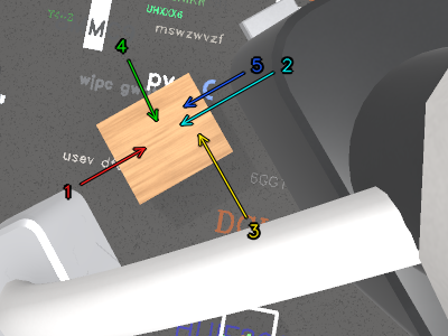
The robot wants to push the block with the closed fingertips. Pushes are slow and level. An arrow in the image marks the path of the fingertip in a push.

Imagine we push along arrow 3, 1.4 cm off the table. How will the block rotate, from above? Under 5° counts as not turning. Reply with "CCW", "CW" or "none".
CCW
